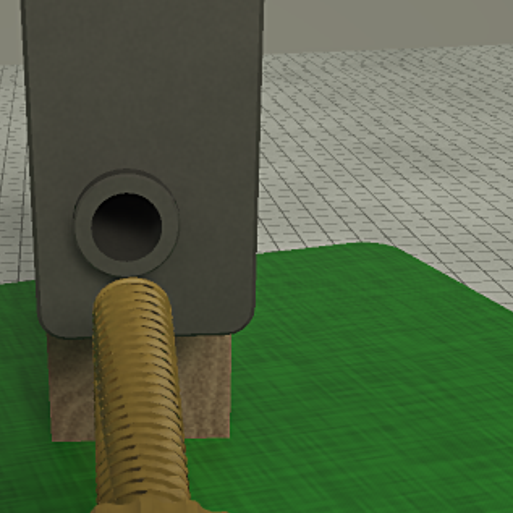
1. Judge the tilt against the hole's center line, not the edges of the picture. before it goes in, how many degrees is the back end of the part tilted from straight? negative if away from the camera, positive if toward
-18°
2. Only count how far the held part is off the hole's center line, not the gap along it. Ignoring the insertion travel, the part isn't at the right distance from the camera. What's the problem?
It's too far from the camera.
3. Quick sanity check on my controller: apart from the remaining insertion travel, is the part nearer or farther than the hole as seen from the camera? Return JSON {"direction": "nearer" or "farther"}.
{"direction": "farther"}
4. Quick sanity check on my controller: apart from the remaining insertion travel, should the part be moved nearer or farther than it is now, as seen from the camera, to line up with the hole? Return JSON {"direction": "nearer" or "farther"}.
{"direction": "nearer"}
